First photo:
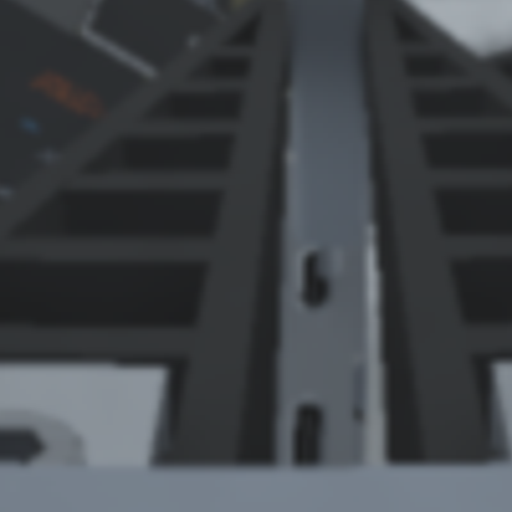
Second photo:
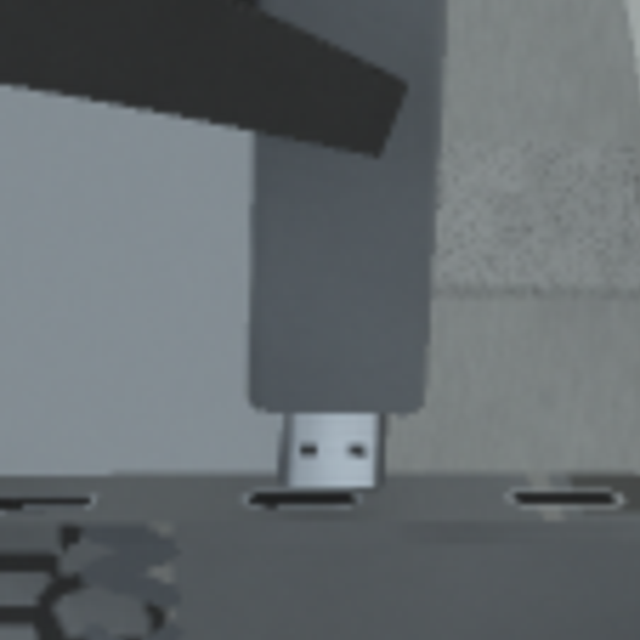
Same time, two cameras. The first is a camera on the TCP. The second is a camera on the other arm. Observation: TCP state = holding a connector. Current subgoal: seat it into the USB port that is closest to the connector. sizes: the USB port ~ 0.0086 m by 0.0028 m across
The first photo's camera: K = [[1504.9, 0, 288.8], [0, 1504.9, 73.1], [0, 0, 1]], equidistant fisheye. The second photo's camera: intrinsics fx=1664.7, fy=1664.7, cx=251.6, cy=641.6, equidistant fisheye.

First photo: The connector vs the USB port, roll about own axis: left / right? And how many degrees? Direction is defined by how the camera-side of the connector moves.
2° right
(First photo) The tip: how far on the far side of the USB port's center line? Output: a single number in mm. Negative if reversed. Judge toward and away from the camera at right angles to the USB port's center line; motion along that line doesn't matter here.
2.1
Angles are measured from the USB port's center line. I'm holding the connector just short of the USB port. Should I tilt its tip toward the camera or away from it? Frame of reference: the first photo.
Away from the camera.
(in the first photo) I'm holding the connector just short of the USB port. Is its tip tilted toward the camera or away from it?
Toward the camera.
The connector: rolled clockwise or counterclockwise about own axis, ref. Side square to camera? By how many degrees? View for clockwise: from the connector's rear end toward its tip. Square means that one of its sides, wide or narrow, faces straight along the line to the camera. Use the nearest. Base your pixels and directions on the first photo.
0°
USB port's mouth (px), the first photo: (314, 278)
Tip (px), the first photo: (329, 252)
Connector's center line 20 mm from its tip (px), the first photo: (327, 111)
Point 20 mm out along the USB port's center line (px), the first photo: (308, 144)
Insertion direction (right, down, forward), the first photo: [0.04, 0.76, 0.65]
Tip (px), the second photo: (330, 484)
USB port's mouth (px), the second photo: (302, 499)
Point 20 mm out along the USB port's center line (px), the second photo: (300, 252)
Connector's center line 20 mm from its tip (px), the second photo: (341, 233)
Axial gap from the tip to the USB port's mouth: 1.9 mm
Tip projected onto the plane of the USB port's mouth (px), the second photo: (330, 506)
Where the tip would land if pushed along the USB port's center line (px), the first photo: (329, 264)
